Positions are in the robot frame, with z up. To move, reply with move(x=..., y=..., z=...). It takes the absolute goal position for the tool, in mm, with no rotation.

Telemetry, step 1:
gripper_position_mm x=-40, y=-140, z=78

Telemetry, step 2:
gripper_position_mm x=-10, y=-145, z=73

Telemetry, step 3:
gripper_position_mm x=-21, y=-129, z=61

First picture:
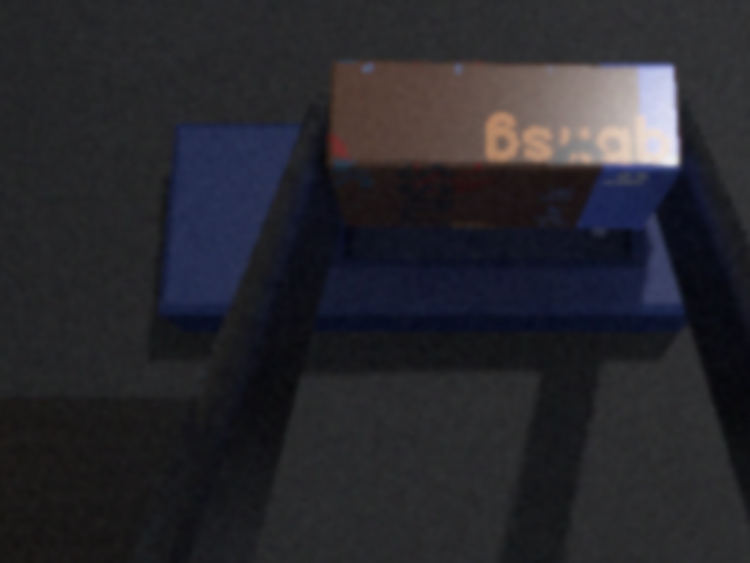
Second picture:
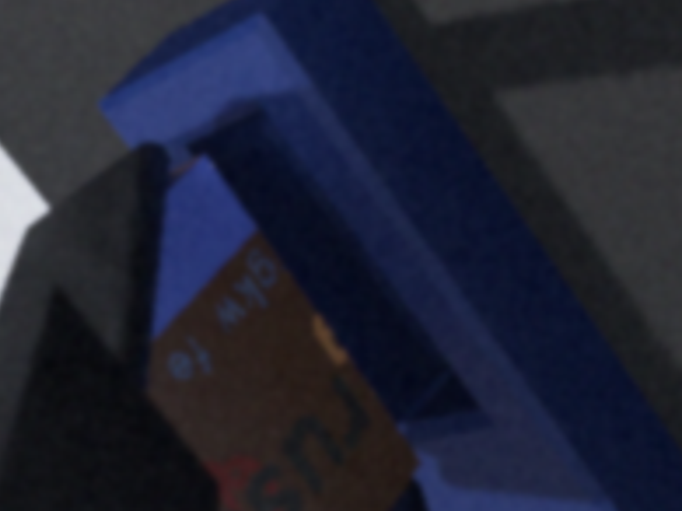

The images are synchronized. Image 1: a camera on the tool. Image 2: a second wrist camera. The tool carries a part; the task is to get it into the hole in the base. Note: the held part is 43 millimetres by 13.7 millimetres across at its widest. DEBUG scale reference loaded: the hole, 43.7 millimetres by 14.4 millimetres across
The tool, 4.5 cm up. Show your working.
Now at x=-21, y=-129, z=61
Move by x=0, y=0, z=45
x: -21 + 0 = -21
y: -129 + 0 = -129
z: 61 + 45 = 106
=> move(x=-21, y=-129, z=106)
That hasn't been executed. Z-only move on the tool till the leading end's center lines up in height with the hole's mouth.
move(x=-21, y=-129, z=54)
